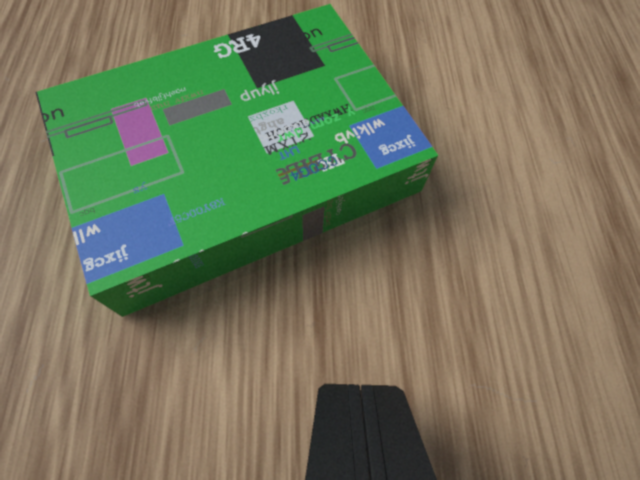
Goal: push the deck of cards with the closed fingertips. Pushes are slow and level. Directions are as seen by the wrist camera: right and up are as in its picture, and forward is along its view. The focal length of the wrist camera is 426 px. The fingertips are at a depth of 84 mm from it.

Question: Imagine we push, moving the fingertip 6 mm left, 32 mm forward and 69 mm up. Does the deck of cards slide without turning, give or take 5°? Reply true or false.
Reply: false

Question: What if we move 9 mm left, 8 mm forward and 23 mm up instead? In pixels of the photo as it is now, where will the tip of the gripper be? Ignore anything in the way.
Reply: (315, 272)
